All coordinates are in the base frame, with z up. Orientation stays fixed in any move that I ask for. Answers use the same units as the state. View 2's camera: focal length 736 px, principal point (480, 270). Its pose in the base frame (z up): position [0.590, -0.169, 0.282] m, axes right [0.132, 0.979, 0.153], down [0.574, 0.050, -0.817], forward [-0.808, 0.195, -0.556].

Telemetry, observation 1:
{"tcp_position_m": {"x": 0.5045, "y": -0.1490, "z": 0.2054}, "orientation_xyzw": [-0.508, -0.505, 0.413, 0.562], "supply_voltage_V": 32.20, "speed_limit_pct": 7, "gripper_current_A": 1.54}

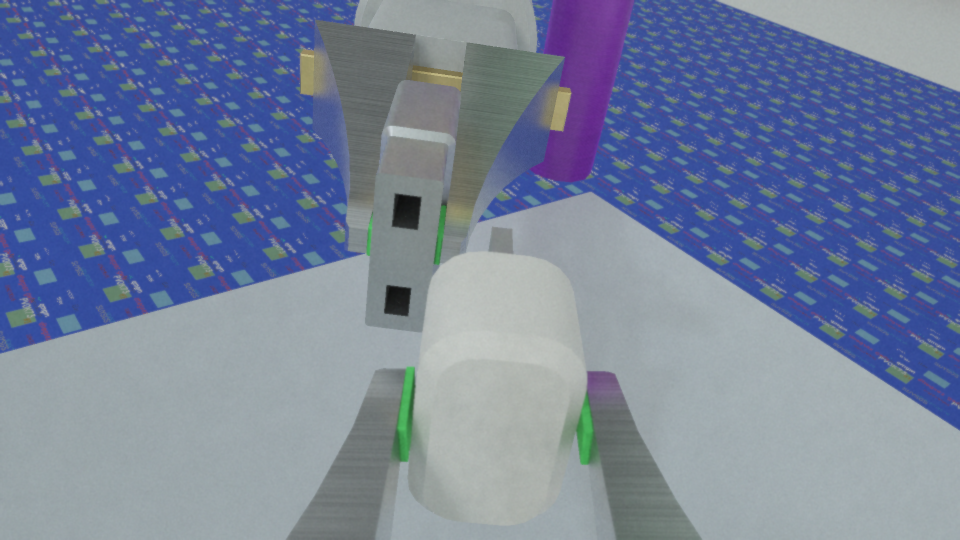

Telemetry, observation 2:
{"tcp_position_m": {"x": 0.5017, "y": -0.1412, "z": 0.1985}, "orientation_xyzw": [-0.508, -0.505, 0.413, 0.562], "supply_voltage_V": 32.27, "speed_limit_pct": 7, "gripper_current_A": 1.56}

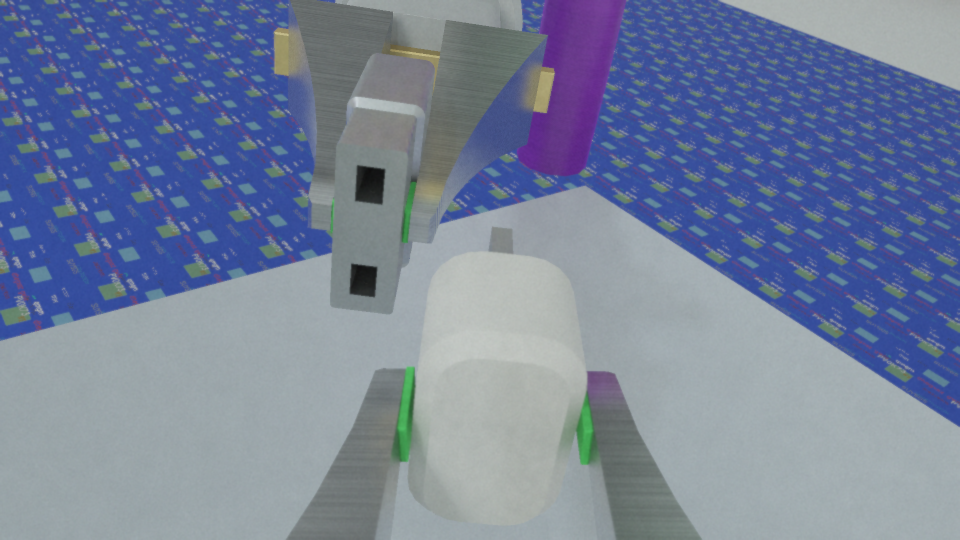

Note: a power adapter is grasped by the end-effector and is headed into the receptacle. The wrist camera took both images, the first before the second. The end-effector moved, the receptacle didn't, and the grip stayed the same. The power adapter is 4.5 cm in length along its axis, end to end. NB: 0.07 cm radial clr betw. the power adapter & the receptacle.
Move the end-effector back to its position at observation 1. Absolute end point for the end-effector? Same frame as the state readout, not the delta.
{"x": 0.5045, "y": -0.1490, "z": 0.2054}
